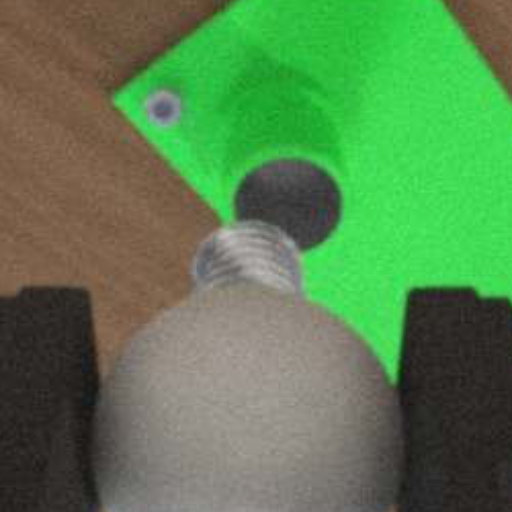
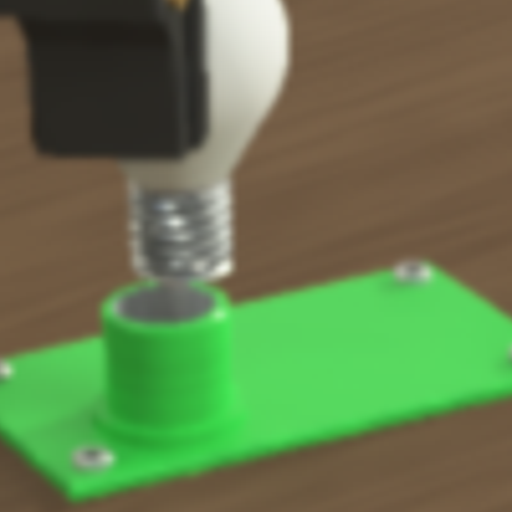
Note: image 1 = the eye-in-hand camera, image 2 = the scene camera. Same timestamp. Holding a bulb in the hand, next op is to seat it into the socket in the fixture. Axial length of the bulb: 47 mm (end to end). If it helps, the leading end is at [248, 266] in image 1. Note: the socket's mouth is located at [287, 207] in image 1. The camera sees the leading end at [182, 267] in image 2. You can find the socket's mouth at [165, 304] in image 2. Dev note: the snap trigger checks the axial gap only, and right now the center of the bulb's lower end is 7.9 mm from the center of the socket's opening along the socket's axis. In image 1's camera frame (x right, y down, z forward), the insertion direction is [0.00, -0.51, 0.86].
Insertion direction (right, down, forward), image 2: [0.07, 0.89, 0.45]
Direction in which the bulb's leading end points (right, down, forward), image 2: [0.07, 0.89, 0.45]
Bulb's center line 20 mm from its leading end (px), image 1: [248, 367]
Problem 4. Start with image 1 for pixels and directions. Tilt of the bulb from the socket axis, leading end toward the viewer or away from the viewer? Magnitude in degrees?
0°
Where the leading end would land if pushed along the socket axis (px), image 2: [184, 320]
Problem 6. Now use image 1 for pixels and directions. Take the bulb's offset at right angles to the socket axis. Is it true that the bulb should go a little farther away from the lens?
No
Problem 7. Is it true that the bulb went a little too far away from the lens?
Yes
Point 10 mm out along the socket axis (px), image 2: [162, 237]
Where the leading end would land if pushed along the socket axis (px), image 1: [248, 233]
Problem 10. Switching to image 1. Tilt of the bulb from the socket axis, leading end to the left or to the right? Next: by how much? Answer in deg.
0°
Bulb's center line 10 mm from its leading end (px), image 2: [179, 199]
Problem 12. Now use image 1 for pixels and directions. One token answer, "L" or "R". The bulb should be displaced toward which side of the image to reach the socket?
R
